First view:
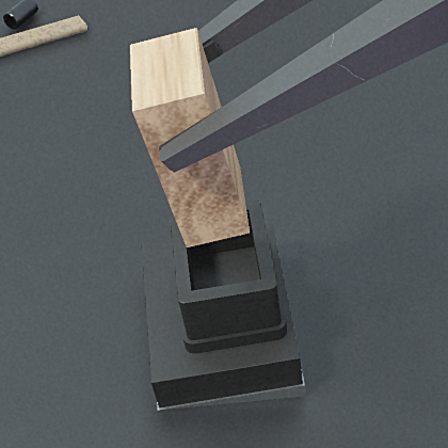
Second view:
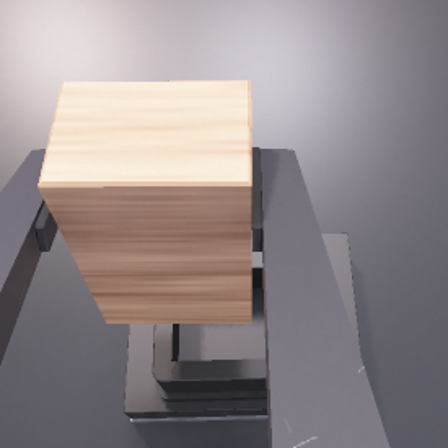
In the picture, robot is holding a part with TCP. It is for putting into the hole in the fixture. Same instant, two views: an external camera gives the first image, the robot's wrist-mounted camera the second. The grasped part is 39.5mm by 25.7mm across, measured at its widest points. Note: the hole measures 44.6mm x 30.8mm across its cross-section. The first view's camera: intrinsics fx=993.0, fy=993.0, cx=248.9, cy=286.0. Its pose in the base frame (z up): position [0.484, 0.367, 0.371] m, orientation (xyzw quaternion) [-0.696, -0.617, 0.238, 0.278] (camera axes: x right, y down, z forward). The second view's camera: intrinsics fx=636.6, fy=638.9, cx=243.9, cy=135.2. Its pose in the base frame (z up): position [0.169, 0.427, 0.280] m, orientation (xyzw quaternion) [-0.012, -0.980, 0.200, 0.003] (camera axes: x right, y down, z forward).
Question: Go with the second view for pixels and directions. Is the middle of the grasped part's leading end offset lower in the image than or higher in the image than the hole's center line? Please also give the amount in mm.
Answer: Lower, 1.4 mm

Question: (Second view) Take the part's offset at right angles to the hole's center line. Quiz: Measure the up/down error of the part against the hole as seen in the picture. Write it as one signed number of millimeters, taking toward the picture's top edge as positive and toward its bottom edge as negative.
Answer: -1.4 mm

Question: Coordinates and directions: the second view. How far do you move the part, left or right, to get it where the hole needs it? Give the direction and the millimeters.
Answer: 15.7 mm right

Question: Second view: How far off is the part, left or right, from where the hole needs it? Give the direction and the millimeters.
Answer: 15.7 mm left

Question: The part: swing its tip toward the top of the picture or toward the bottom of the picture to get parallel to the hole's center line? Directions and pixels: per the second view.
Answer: Up

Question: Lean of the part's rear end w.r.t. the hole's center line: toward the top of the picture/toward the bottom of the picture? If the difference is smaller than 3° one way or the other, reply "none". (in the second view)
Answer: Up

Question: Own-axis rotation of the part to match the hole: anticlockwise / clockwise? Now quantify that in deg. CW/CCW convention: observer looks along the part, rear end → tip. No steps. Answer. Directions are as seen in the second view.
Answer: Anticlockwise, 1.4°
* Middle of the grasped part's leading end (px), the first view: [214, 207]
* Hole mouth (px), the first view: [220, 248]
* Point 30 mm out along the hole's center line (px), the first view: [211, 199]
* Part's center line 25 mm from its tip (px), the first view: [198, 162]
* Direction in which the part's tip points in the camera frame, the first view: [0.22, 0.64, 0.74]
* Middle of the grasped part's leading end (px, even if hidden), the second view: [182, 280]
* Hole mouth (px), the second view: [238, 312]
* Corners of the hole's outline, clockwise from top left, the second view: [174, 269], [300, 266], [307, 357], [171, 361]
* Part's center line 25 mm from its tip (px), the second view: [173, 239]
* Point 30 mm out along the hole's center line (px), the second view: [237, 285]
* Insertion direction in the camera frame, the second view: [0.00, 0.50, 0.87]
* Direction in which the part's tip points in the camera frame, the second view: [0.01, 0.60, 0.80]
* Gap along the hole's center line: 40.0 mm
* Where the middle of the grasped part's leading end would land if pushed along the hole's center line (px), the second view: [192, 316]
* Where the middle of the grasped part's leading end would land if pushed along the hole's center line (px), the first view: [226, 273]

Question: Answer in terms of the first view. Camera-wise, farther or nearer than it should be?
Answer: Nearer

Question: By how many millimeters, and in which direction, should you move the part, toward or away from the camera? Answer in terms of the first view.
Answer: 15.7 mm away from the camera
